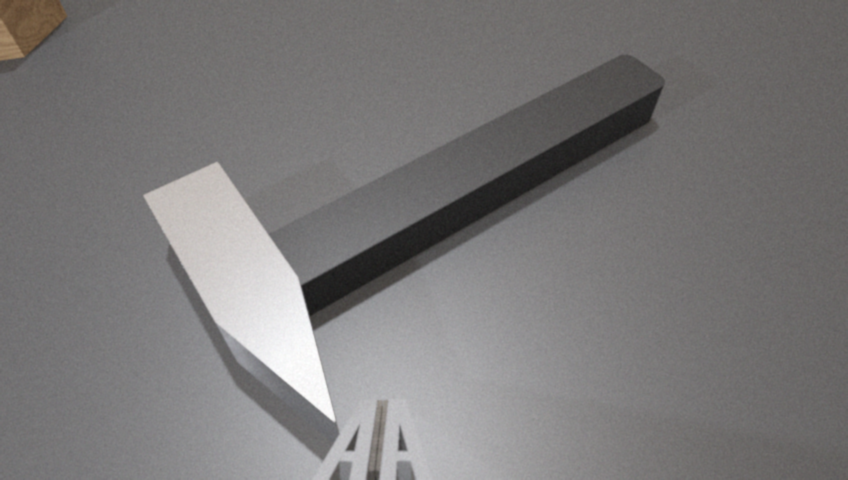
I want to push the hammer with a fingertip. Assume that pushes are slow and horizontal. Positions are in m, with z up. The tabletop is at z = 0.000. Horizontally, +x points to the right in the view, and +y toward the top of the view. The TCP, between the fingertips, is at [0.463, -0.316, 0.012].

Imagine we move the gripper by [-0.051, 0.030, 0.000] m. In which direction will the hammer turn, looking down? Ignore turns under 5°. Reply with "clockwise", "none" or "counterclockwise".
clockwise

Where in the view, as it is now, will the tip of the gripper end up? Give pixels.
[206, 309]

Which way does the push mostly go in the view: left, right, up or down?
left

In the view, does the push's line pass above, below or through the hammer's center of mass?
Below it

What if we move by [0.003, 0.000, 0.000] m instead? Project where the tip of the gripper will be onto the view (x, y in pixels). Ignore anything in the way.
[395, 409]

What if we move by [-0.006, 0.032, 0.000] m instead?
[365, 304]

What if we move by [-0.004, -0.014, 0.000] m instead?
[363, 466]
